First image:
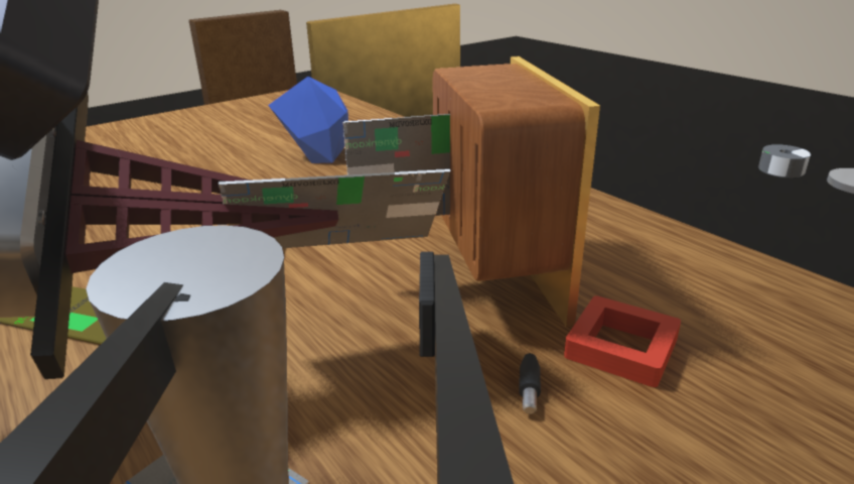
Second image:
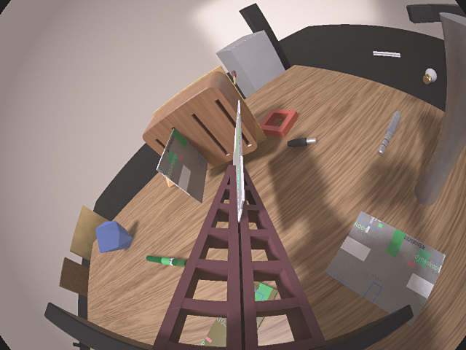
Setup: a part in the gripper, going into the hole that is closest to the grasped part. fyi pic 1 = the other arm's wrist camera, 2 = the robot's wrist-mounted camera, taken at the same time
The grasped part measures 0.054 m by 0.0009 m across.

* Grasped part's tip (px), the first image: (438, 206)
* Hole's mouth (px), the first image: (475, 206)
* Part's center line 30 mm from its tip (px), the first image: (368, 210)
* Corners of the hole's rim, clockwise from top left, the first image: (475, 143), (477, 146), (475, 263), (473, 260)
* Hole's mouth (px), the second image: (234, 124)
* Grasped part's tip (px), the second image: (235, 131)
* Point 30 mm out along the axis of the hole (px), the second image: (234, 146)
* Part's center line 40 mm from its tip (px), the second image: (236, 165)
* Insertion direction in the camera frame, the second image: [0.02, -0.76, 0.65]
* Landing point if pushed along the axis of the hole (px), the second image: (236, 120)
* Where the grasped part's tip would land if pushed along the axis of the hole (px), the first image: (477, 202)
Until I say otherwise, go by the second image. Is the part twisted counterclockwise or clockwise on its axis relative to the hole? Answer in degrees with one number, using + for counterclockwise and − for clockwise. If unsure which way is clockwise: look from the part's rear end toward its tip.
-35
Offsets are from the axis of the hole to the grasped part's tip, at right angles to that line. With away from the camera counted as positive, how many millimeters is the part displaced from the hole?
-5.0 mm
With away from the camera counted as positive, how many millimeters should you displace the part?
5.0 mm
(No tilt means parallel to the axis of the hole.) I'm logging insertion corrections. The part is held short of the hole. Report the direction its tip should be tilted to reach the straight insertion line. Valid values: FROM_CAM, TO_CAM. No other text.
TO_CAM
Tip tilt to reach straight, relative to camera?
4° toward the camera.
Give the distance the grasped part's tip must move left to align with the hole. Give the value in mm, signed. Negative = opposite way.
1.2
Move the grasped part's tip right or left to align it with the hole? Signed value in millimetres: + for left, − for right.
1.2
